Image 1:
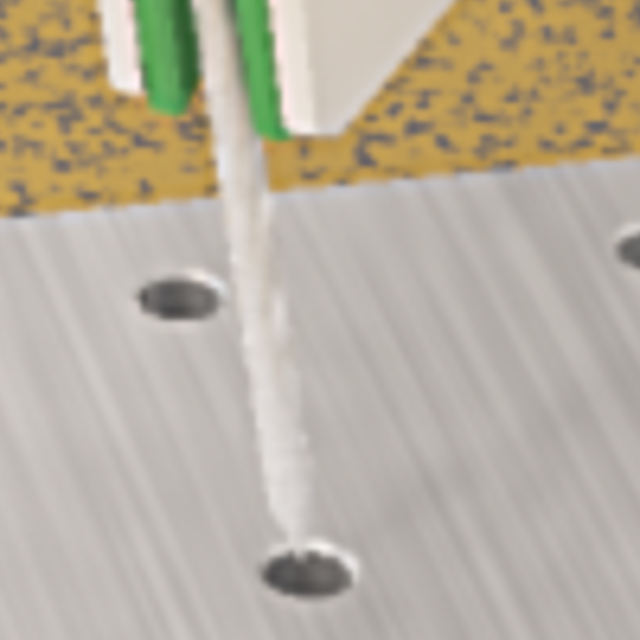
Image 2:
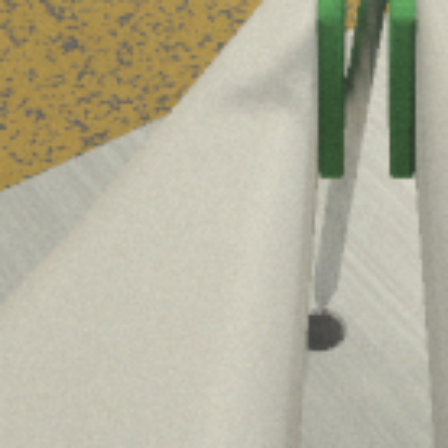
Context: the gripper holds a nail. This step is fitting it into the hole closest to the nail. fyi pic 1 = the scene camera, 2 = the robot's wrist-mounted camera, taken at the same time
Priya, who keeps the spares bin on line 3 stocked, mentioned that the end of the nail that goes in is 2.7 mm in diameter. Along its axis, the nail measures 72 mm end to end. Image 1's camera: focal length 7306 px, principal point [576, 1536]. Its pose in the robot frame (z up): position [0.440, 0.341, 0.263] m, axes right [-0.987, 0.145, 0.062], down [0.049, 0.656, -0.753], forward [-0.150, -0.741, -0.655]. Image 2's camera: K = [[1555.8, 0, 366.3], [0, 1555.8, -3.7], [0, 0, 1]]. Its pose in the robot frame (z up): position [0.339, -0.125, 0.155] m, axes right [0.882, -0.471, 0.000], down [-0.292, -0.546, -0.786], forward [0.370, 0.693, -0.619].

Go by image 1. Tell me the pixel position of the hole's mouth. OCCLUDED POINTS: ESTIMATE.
[308, 569]
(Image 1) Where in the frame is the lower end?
[300, 559]
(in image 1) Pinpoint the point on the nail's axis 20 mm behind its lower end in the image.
[258, 275]
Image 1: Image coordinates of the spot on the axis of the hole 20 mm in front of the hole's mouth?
[321, 279]
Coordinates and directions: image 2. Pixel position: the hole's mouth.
[319, 329]
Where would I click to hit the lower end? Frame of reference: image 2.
[320, 313]
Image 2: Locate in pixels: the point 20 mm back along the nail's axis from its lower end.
[343, 175]
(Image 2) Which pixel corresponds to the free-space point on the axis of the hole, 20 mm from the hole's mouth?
[315, 203]
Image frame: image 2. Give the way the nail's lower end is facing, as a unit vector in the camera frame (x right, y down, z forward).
[-0.14, 0.83, 0.54]
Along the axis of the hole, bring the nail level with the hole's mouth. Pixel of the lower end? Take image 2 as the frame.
[320, 321]
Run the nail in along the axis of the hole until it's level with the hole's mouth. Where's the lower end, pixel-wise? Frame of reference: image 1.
[299, 578]
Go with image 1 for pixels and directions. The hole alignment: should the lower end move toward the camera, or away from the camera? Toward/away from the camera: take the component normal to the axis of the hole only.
away
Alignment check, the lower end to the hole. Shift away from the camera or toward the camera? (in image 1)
away
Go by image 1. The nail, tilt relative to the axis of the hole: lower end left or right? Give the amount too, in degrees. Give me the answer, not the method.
9.1° right
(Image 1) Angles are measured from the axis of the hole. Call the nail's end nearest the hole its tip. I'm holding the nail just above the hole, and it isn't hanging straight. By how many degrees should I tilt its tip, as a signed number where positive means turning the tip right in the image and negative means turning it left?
-9.1°
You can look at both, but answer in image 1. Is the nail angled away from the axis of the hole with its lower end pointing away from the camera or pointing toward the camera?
away
